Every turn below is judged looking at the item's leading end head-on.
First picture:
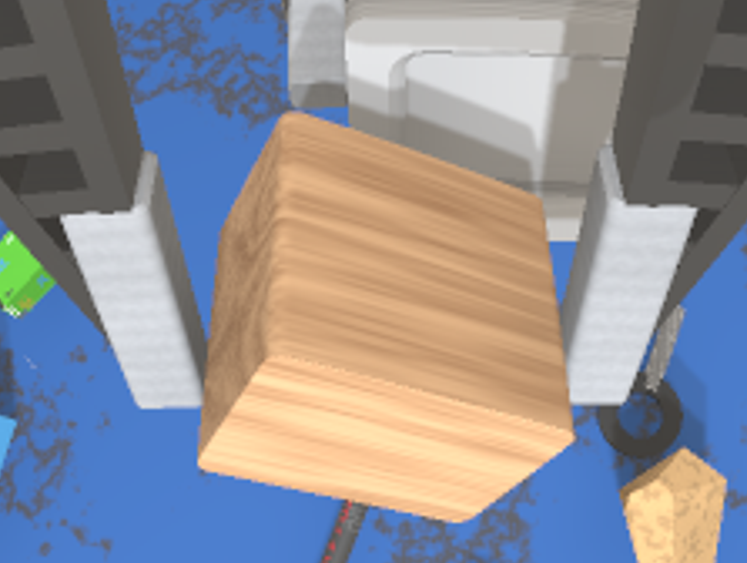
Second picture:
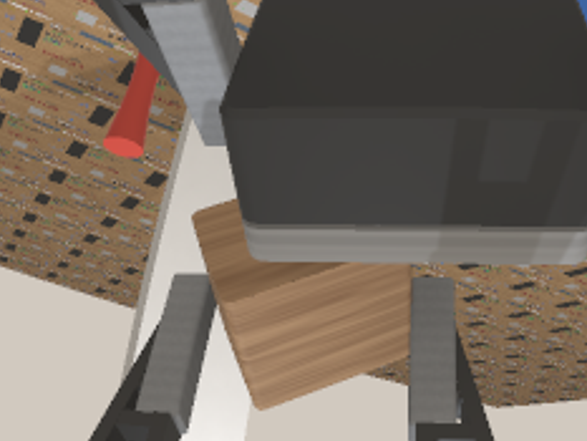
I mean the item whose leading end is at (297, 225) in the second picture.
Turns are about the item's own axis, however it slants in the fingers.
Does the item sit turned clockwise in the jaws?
no
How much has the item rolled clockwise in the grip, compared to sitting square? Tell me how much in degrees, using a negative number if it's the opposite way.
-26.5
